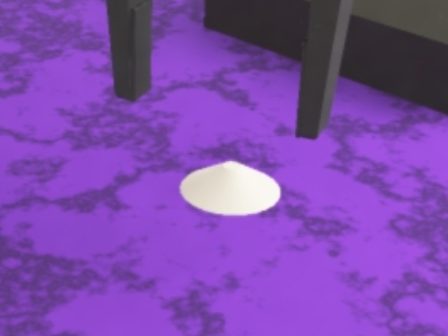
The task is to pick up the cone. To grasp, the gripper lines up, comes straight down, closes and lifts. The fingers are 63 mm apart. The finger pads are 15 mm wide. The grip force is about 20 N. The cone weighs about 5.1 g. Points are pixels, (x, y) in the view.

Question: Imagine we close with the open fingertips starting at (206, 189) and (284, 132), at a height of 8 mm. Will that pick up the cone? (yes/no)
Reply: no
